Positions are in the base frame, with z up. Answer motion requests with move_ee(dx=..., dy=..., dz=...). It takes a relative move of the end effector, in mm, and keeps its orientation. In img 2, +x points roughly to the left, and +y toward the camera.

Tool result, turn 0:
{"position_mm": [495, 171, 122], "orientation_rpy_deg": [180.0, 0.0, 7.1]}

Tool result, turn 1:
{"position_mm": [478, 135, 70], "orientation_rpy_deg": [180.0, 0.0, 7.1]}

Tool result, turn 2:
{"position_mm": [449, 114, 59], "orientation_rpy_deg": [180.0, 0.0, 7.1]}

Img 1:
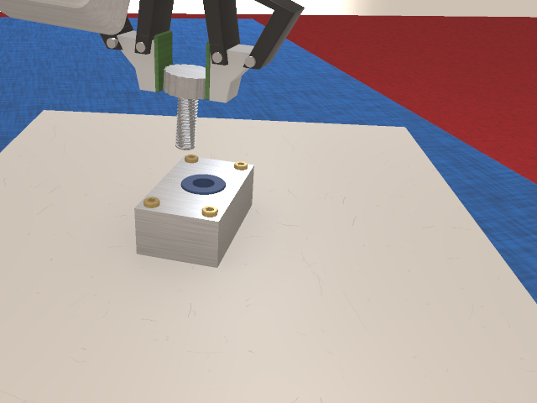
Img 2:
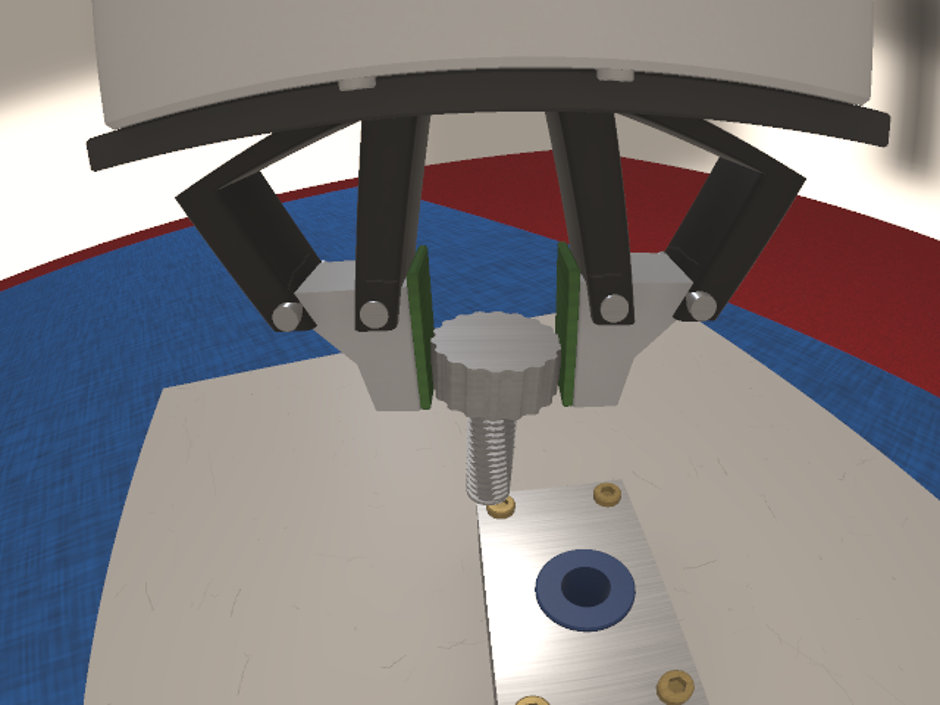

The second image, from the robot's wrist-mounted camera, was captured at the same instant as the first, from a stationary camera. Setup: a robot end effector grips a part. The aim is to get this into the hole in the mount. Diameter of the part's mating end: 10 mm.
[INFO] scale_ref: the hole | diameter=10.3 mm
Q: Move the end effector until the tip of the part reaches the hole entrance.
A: move_ee(dx=-22, dy=20, dz=-7)
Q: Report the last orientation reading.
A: [180.0, 0.0, 7.1]
